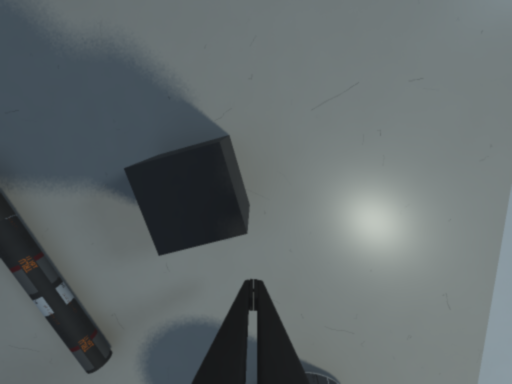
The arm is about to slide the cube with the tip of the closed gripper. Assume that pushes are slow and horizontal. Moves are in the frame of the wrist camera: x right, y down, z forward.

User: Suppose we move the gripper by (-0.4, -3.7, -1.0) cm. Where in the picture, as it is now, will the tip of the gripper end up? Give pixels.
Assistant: (243, 206)

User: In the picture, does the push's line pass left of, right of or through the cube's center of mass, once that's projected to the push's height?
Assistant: Right of it

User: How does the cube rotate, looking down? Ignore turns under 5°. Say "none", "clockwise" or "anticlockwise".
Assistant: anticlockwise

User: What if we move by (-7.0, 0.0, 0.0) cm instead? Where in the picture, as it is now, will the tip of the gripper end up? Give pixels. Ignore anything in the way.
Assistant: (104, 284)
